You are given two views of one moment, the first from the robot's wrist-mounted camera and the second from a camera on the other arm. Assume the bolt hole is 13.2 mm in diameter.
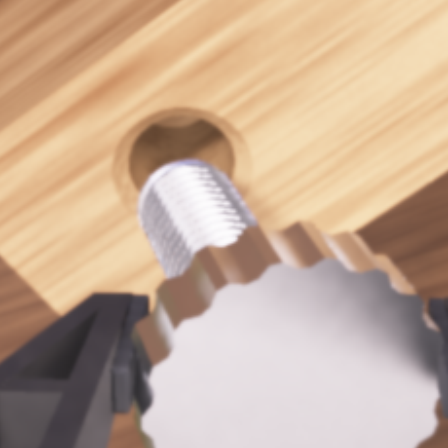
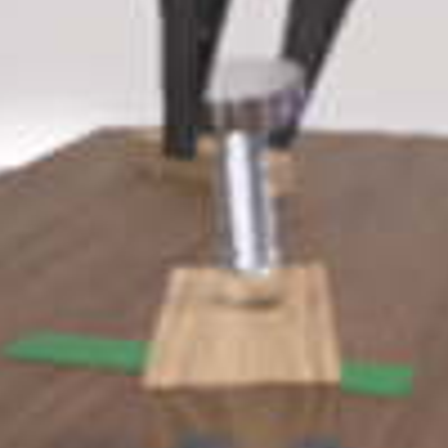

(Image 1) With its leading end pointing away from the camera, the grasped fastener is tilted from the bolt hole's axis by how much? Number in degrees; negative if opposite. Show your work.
Leading end at [186, 204]
30 mm back along its center line: [254, 323]
If it were straight, that would be at [200, 350]
The difference has a component of 17.7 px nearer to the camera
At about 8.3 px/mm, that's 17.7 / 8.3 = 2.1 mm
Its tail end leans asin(2.1 / 30) = 4° that way, so its leading end points further from the camera
=> +4
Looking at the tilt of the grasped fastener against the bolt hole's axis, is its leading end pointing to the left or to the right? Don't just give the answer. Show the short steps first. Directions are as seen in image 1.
Leading end at [186, 204]
30 mm back along its center line: [254, 323]
If it were straight, that would be at [200, 350]
The difference has a component of 55.8 px to the right
At about 10.07 px/mm, that's 55.8 / 10.07 = 5.5 mm
Its tail end leans asin(5.5 / 30) = 11° that way, so its leading end points to the left
=> left
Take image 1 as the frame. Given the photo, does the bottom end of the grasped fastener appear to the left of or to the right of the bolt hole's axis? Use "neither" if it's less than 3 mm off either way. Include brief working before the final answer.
Leading end at [186, 204], bolt hole at [182, 171]
Gap along the axis ≈ 8.2 mm
Pushed straight in, it lands at [182, 172]
Its miss has a component of 0.1 px to the left
Scale that way ≈ 8.23 px/mm
Offset = 0.1 / 8.23 = 0.0 mm
=> neither
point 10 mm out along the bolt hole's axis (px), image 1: [186, 211]
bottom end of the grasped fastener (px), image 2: [250, 265]
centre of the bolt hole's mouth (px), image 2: [251, 299]
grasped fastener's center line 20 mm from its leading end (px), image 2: [243, 185]
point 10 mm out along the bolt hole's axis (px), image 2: [250, 257]
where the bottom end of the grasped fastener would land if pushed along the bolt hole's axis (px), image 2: [251, 299]
